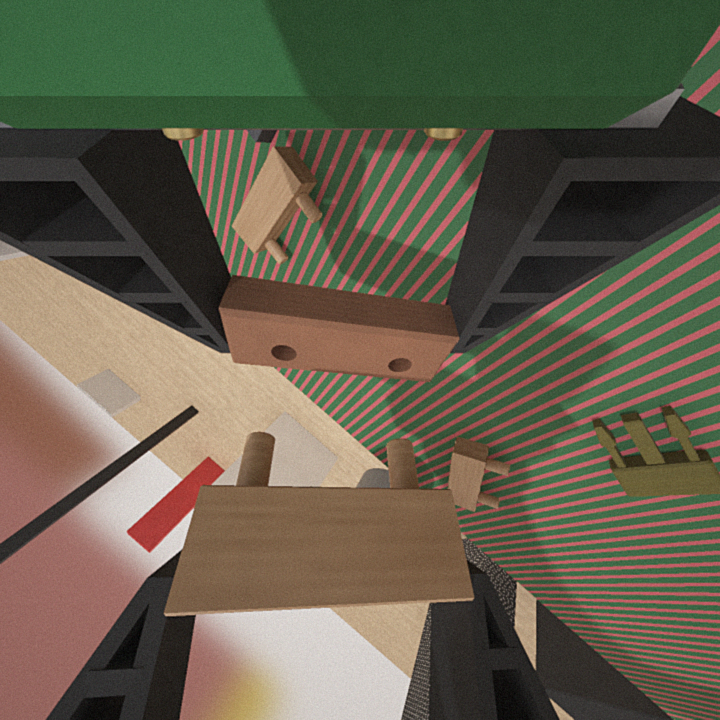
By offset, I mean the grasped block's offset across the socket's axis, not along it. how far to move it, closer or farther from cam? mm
closer, 2.5 mm
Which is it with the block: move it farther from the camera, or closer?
Move it closer to the camera, 2.5 mm.
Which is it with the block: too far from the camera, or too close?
Too far from the camera, 2.5 mm.
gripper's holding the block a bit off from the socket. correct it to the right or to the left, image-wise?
to the right
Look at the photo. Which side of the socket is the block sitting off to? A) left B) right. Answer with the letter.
A
